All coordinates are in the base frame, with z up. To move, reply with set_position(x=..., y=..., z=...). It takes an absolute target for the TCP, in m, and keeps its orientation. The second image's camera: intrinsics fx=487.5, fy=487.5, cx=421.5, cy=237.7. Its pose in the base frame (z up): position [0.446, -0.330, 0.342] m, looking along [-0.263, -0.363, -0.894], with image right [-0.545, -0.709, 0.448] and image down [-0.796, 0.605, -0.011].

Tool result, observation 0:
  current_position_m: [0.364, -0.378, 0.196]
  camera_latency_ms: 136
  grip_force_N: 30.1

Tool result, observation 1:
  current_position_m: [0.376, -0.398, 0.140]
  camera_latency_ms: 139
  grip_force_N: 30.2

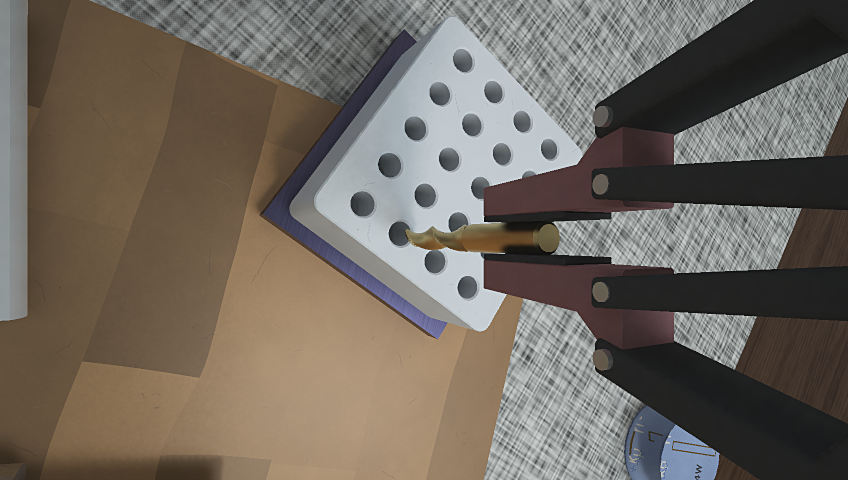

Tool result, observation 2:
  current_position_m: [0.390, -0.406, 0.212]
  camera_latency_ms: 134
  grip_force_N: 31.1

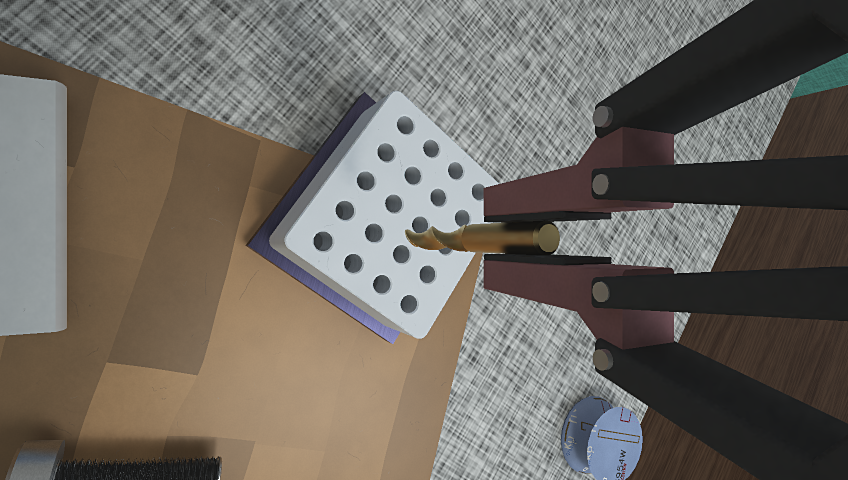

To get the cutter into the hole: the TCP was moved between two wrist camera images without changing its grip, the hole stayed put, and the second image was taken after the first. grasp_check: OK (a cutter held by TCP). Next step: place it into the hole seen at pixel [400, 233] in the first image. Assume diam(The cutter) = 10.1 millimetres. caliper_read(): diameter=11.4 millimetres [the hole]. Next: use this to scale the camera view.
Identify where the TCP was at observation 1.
[0.376, -0.398, 0.140]
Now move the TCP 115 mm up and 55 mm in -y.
set_position(x=0.390, y=-0.461, z=0.327)
